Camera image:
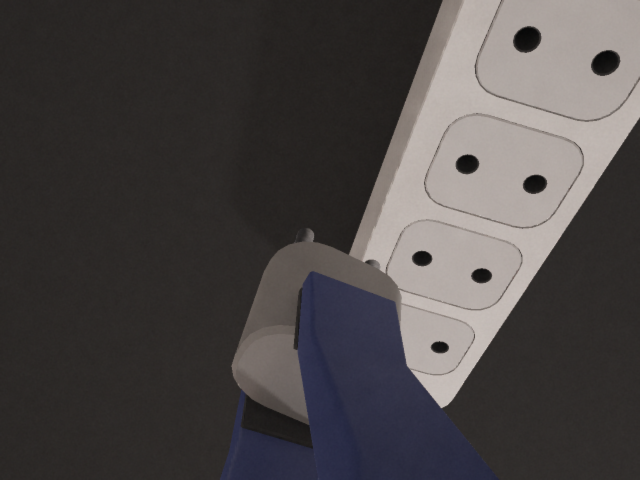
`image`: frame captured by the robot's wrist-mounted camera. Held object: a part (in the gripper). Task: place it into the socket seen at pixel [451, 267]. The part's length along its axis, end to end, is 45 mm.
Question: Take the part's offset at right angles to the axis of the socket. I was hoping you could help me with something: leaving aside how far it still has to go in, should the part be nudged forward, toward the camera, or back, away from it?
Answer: back

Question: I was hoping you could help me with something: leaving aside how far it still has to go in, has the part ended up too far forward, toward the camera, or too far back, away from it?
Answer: forward

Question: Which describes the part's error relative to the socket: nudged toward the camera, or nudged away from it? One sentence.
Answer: It's nudged toward the camera.

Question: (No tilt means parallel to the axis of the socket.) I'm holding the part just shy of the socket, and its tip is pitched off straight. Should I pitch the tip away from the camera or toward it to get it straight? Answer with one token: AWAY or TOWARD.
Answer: TOWARD

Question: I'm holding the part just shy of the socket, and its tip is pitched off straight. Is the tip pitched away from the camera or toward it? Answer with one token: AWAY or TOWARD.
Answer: AWAY

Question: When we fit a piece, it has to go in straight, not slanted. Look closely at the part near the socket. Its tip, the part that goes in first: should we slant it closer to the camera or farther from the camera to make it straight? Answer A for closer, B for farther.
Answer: A

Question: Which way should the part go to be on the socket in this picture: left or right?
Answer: right

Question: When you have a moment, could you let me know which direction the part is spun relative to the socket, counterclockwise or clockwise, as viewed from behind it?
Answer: Clockwise

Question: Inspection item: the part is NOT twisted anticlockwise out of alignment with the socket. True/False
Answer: True
